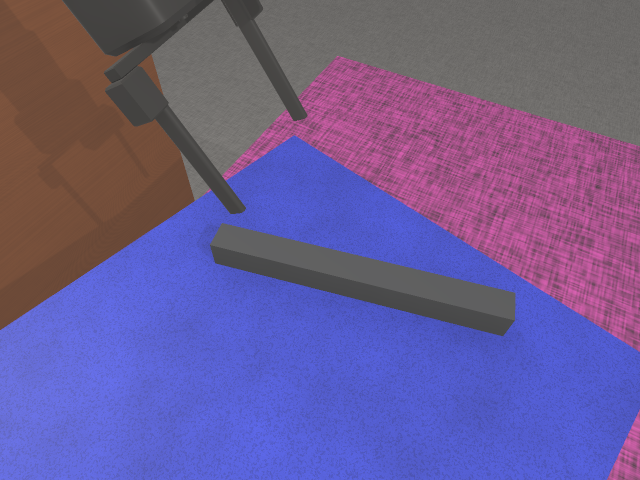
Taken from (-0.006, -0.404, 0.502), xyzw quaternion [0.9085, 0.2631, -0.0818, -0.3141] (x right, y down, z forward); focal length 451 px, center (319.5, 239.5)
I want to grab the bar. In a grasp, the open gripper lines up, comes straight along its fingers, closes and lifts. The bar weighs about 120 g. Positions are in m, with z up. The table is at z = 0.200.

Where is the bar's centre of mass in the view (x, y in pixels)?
(356, 277)
